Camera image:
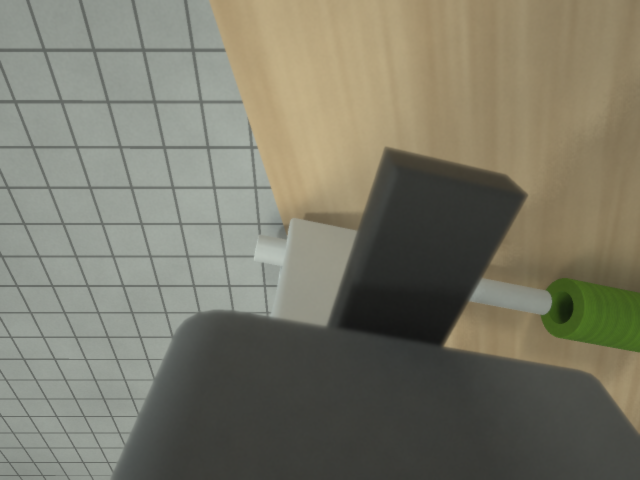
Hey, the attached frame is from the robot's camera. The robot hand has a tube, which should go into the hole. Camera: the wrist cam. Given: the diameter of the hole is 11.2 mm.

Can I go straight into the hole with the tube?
Yes. It's lined up and straight, so push it straight in.
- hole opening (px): (560, 307)
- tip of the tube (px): (542, 302)
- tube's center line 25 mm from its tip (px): (474, 289)
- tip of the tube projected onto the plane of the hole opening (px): (559, 305)
